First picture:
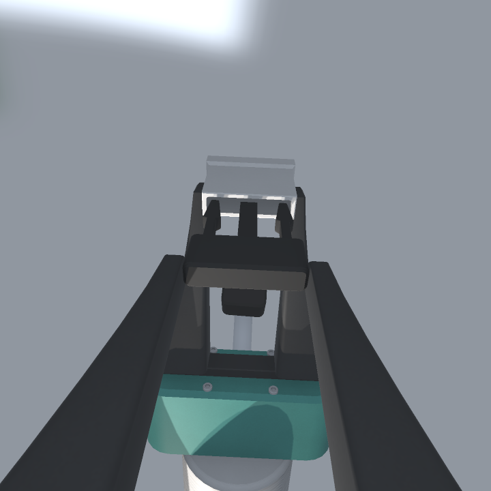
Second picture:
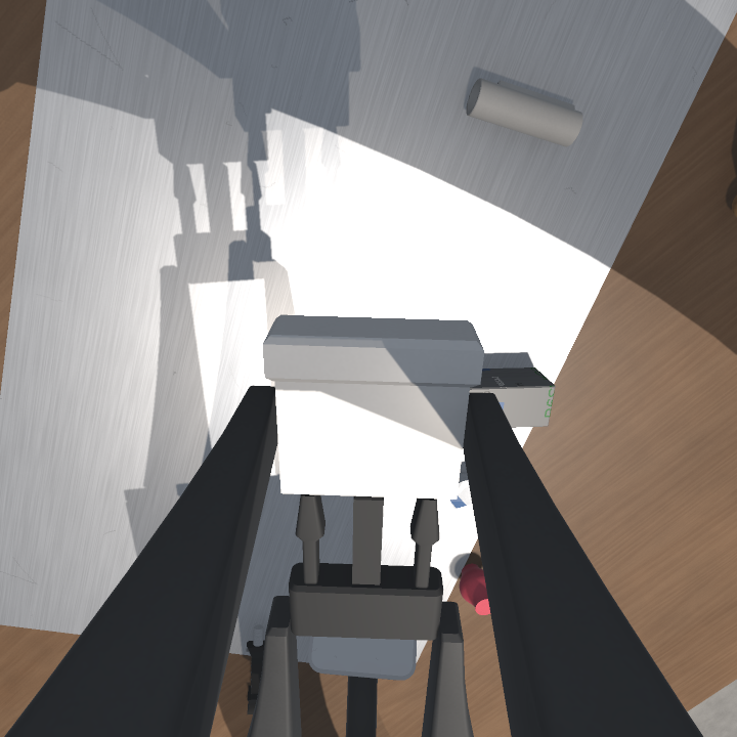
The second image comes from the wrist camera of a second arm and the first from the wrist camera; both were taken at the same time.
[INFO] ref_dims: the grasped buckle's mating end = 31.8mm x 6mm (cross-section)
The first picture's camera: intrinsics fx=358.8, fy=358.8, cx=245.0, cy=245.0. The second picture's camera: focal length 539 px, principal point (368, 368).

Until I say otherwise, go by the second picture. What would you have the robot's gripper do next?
It's lined up and straight, so push it straight in.
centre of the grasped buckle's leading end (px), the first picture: (248, 208)
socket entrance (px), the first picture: (248, 206)
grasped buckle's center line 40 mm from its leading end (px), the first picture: (245, 275)
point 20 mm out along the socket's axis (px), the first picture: (247, 234)
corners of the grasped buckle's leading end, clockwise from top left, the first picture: (210, 199), (287, 203), (285, 217), (211, 213)
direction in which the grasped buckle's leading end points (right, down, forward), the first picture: [0.03, -0.57, 0.82]
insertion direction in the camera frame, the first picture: [0.03, -0.57, 0.82]
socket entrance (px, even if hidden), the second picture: (369, 482)
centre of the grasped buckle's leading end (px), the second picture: (368, 489)
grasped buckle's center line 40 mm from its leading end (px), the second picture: (364, 620)
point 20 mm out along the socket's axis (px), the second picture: (366, 553)
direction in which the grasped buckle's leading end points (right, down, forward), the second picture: [0.02, -0.90, -0.43]
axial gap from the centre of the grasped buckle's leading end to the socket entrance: 1.7 mm
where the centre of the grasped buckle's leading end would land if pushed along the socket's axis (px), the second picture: (369, 482)
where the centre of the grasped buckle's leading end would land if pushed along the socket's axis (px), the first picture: (248, 206)
